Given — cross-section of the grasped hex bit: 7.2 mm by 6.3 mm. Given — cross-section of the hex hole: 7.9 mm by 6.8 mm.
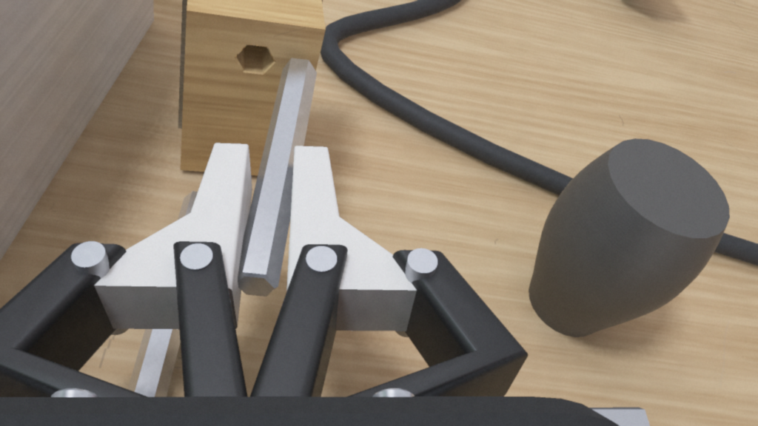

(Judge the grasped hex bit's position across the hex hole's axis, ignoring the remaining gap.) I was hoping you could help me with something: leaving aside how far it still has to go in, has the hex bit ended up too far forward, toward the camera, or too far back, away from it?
back
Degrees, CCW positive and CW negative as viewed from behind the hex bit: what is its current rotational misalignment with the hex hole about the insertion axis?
9°
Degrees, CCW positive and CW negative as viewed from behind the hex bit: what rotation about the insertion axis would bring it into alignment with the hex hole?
-9°
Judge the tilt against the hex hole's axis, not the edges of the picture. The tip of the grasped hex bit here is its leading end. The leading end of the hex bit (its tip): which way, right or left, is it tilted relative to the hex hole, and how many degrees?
Right, 11°
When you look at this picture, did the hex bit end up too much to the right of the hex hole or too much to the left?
right
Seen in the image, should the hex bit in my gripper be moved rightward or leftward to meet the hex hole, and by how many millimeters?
Leftward, 9 mm
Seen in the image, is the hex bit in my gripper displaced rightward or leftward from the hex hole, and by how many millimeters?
Rightward, 9 mm
